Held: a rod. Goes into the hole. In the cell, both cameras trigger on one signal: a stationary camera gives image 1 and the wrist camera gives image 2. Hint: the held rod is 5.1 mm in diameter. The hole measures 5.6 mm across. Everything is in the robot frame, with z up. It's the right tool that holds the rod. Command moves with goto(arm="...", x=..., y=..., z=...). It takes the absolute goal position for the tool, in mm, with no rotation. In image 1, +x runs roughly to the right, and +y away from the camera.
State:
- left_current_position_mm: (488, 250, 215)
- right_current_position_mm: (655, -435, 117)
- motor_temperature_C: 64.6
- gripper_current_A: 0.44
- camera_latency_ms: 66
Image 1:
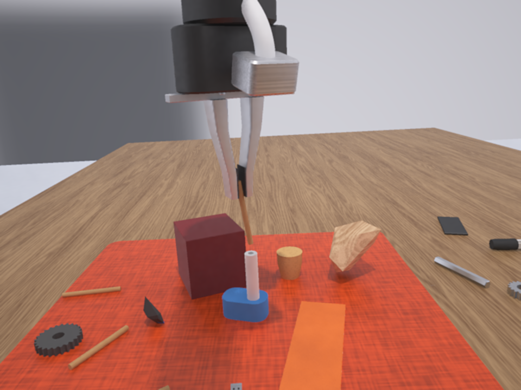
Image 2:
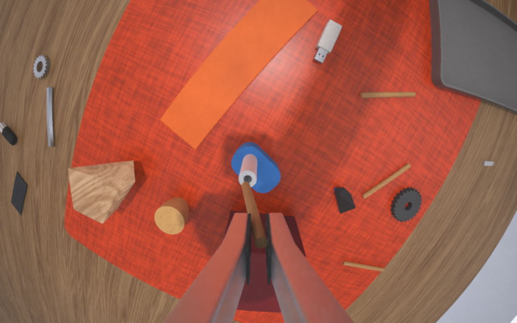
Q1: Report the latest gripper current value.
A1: 0.44 A
